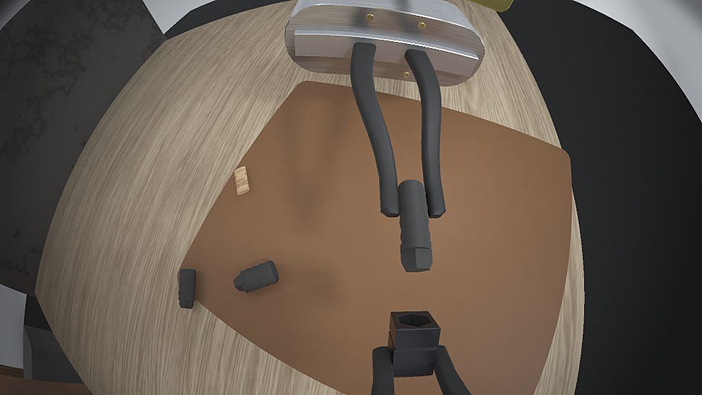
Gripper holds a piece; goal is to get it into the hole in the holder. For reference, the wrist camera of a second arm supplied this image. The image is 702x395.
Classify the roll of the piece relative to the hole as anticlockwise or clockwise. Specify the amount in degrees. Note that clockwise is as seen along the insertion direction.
17° clockwise

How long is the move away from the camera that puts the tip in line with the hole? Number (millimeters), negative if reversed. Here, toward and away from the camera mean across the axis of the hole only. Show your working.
Tip at (417, 270), hole at (414, 319)
Gap along the axis ≈ 21.0 mm
Pushed straight in, it lands at (413, 320)
Its miss has a component of 0.9 px nearer to the camera
Scale that way ≈ 0.92 px/mm
Offset = 0.9 / 0.92 = 1.0 mm
=> 1.0

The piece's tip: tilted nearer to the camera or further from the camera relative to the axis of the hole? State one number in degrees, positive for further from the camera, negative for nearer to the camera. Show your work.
If it were straight, the piece would be seen about 78° from end-on
It's seen about 98° from end-on
Its rear end leans 98 - 78 = 20° further from the camera, so its tip points nearer to the camera
=> -20

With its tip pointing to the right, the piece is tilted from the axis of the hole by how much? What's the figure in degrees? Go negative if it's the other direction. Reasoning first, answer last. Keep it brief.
Tip at (417, 270)
30 mm back along its center line: (412, 200)
If it were straight, that would be at (421, 193)
The difference has a component of 9.4 px to the left
At about 2.44 px/mm, that's 9.4 / 2.44 = 3.9 mm
Its rear end leans asin(3.9 / 30) = 7° that way, so its tip points to the right
=> 7
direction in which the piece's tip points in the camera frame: [-0.01, 0.91, -0.42]
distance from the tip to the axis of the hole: 1.0 mm
